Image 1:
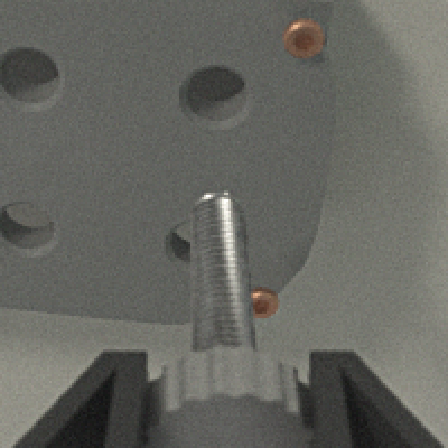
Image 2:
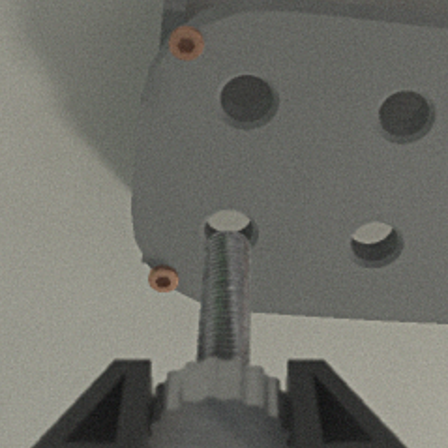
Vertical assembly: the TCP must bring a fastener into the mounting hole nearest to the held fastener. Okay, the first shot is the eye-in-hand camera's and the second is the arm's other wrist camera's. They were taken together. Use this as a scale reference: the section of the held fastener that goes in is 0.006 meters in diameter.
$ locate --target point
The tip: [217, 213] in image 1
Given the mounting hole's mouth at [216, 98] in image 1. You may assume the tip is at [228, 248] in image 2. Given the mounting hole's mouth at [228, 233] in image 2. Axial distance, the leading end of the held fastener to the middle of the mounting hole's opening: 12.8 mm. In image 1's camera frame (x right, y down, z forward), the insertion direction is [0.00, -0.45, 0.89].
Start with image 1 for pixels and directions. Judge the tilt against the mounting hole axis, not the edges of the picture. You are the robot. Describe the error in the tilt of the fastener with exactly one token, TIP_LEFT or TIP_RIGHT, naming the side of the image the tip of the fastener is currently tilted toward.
TIP_LEFT

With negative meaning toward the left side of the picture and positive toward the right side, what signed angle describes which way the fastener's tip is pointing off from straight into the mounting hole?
-2°
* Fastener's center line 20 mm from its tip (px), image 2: [223, 353]
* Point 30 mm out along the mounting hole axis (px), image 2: [230, 380]

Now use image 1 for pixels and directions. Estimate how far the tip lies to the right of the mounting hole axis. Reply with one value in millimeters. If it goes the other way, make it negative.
0.3
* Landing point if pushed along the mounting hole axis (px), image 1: [218, 149]
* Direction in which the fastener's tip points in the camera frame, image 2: [0.04, -0.45, 0.89]

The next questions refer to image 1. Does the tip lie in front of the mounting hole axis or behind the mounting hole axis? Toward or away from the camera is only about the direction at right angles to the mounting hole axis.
Behind

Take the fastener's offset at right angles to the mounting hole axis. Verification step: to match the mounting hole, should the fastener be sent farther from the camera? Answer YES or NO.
NO
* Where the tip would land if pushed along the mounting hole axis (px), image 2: [227, 193]
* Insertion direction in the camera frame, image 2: [0.00, -0.45, 0.89]
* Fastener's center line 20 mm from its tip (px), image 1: [223, 340]

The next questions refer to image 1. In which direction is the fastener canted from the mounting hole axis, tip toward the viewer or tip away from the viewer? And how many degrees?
0°

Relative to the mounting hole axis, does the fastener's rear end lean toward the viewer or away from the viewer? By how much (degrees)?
0°

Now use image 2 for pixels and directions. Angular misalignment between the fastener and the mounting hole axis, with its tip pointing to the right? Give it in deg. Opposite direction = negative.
2

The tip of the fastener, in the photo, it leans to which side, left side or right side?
right
